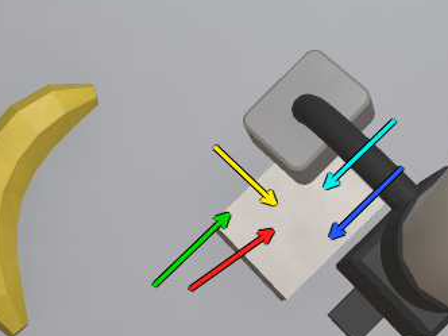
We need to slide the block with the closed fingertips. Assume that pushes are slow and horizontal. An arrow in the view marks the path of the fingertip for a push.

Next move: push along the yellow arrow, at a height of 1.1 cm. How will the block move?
It slides along with almost no turn.
